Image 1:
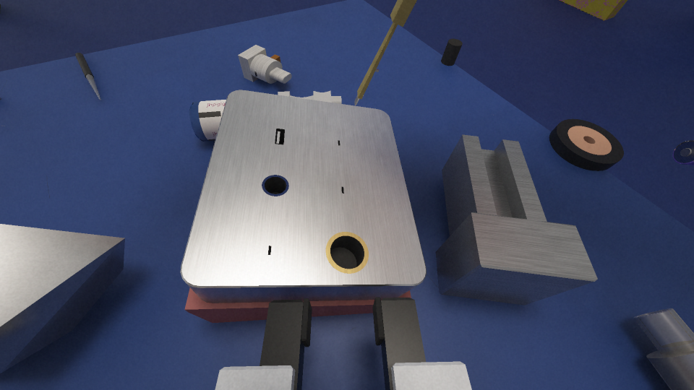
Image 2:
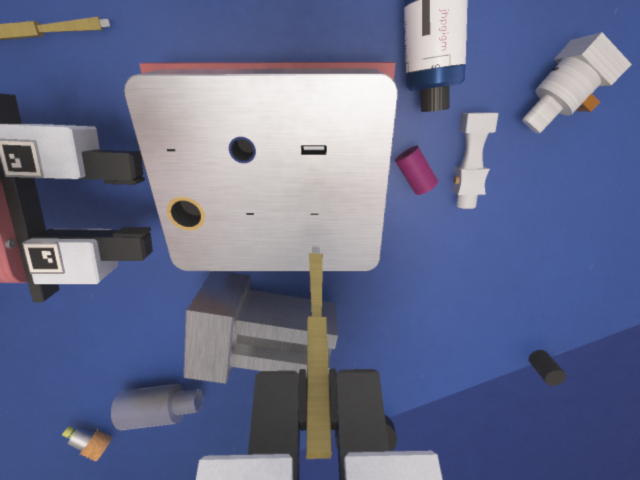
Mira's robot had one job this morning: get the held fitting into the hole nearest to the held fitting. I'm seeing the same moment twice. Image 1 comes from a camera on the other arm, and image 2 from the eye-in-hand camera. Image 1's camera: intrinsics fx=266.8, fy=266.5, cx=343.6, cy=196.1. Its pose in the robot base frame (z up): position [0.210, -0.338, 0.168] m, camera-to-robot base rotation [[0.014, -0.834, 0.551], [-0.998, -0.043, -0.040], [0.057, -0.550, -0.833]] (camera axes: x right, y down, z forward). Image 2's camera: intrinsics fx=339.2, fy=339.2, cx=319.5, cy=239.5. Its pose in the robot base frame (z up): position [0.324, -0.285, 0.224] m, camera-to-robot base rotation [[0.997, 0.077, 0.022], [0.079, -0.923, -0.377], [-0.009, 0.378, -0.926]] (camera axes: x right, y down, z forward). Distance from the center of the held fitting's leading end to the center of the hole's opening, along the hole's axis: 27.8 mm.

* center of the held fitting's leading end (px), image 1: (355, 103)
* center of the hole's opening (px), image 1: (338, 142)
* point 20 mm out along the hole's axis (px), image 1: (346, 116)
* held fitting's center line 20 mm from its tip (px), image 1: (372, 68)
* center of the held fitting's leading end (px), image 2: (315, 247)
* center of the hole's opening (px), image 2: (314, 214)
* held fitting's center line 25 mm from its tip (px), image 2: (316, 288)
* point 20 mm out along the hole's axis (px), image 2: (313, 233)
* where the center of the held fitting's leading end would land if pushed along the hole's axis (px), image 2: (316, 219)
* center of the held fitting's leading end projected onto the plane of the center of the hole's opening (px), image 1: (343, 142)

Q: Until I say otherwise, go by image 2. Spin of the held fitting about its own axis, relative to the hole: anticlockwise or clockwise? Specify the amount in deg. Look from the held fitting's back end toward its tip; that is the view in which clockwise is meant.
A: Can't tell exactly from this view: somewhere between 13 deg clockwise and 25 deg anticlockwise. A closer look or another angle would help.

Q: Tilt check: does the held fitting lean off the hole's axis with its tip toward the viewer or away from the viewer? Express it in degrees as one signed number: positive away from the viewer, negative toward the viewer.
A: -10

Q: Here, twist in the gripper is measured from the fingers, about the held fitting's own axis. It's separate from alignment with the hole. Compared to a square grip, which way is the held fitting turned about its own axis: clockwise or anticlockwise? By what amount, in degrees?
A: Can't tell exactly from this view: probably between 13 deg clockwise and 25 deg anticlockwise. I'd look again from closer, or from another side.

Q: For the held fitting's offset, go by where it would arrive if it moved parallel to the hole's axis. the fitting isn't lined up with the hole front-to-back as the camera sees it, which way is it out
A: back, away from the camera

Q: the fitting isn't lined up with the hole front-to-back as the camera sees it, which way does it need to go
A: forward, toward the camera

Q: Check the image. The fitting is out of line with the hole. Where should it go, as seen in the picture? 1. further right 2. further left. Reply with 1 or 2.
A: 2

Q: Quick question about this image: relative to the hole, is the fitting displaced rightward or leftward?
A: It's displaced rightward.
